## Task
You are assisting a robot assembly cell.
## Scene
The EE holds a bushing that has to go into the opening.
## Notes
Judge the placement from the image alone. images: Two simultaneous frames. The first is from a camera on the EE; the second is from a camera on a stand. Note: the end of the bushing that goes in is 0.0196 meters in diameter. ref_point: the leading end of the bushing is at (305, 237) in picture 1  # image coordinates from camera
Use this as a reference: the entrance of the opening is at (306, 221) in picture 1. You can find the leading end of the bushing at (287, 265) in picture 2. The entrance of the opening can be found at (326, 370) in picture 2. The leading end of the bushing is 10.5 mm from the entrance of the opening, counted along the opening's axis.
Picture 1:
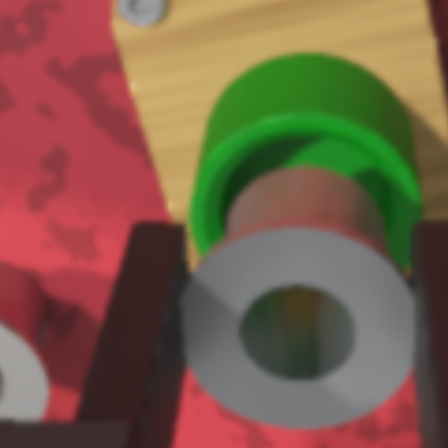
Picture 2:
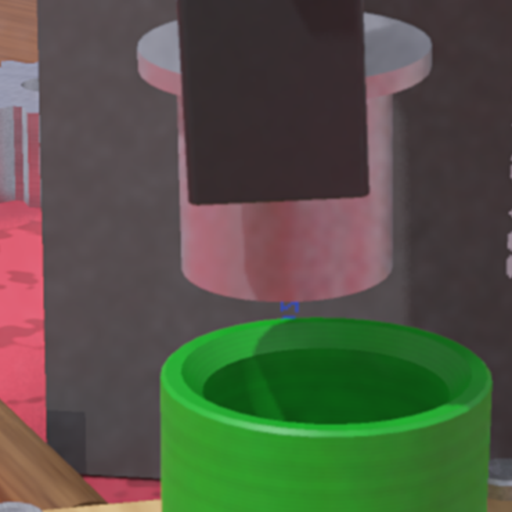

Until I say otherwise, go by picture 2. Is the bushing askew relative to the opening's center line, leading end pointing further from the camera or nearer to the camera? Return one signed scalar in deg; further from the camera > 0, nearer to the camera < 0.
1

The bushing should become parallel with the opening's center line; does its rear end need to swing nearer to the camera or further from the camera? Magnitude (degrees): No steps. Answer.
1° further

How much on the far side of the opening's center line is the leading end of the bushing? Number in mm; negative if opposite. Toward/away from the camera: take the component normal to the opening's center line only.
0

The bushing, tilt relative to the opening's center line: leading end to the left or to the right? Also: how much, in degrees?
1° right
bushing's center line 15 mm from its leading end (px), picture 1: (300, 303)
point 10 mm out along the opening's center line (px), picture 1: (304, 261)
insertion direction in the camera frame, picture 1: [-0.01, -0.45, 0.89]
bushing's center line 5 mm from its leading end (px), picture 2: (286, 214)
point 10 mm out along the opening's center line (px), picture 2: (328, 270)
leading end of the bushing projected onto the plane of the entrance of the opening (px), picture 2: (286, 370)
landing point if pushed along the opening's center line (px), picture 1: (307, 196)
